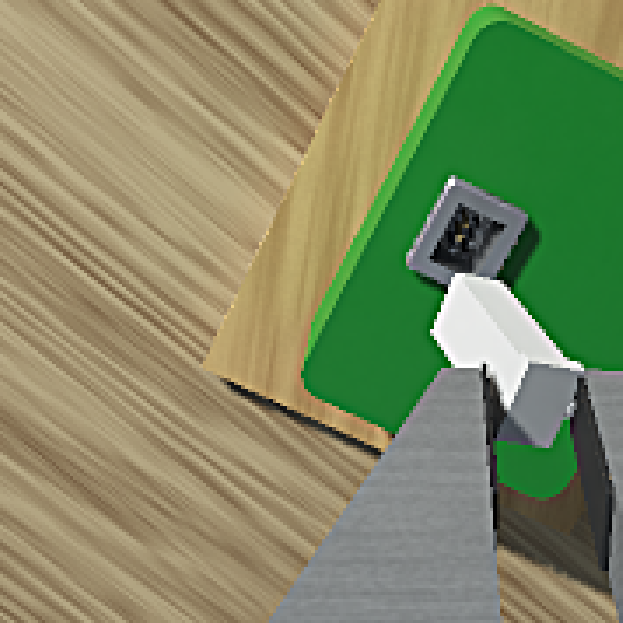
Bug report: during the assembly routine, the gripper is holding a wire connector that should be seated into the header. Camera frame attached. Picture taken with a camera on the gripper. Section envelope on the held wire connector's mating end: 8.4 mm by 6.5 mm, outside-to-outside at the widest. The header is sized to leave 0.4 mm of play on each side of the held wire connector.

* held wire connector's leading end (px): (465, 305)
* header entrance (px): (467, 242)
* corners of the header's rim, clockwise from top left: (459, 202), (506, 225), (474, 281), (428, 259)
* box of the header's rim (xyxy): [428, 202, 506, 281]
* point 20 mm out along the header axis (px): (475, 293)
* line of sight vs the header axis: 18.2 degrees
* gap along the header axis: 18.8 mm
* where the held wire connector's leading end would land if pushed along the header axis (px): (459, 256)
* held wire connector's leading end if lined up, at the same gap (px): (474, 289)

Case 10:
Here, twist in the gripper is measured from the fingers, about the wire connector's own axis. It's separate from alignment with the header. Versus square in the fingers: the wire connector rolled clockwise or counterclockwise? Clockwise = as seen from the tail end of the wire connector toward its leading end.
clockwise

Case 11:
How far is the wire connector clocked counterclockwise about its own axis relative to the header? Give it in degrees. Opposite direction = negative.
+7.3

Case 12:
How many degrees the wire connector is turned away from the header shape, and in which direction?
7.3° counterclockwise

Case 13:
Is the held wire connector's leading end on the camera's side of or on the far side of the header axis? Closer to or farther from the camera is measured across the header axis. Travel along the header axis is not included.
far side

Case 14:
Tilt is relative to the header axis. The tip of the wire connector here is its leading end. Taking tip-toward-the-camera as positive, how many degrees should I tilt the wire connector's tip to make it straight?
-11.1 degrees

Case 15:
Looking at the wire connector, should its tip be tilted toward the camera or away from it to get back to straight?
away

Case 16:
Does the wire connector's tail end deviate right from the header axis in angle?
yes

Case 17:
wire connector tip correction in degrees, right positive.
16.5
